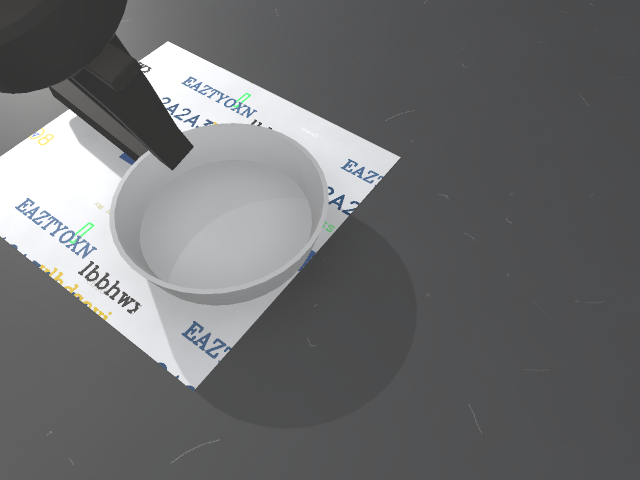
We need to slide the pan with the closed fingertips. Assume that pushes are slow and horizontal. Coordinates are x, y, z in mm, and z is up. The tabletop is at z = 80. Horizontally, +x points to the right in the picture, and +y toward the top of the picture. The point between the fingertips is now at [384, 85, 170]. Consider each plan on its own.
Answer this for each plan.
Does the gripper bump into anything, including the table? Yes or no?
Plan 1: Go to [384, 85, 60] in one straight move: Yes
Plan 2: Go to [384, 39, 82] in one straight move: Yes
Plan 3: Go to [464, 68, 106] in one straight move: Yes
